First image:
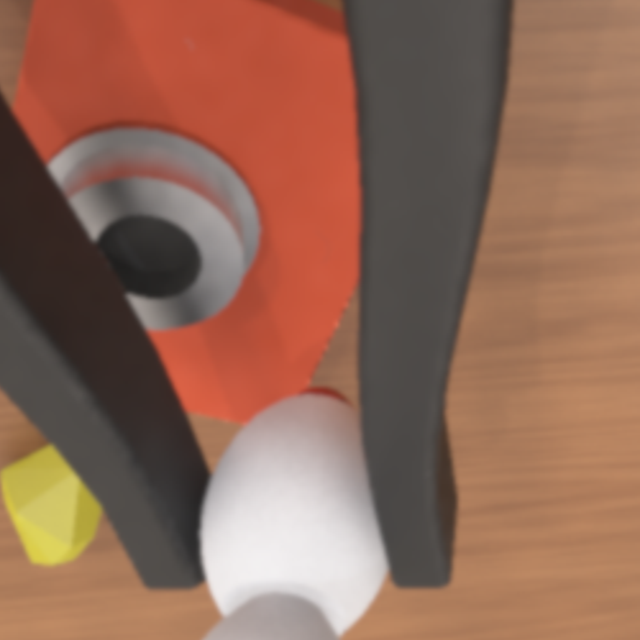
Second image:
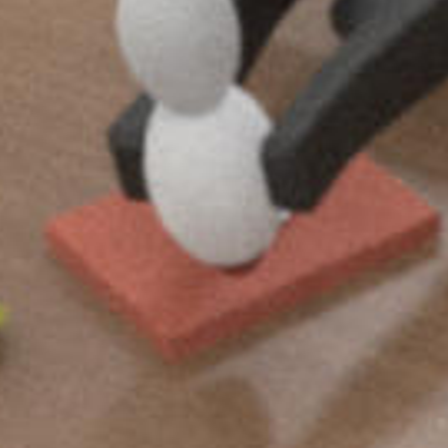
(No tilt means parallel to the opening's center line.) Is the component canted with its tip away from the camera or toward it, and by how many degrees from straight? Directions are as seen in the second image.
Tip toward the camera, 5°
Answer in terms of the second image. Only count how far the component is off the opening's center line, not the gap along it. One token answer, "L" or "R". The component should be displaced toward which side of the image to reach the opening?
L
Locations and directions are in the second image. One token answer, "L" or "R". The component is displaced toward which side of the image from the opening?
R
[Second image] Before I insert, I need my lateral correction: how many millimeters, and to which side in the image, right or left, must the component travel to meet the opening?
1.4 mm, left
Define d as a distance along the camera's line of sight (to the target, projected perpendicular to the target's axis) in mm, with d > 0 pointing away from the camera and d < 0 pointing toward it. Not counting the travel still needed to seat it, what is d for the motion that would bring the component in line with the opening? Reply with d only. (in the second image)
31.7
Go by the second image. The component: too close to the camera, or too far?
Too close
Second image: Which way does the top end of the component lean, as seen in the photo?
Left
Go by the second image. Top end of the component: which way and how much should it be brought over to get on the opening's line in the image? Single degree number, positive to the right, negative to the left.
10°
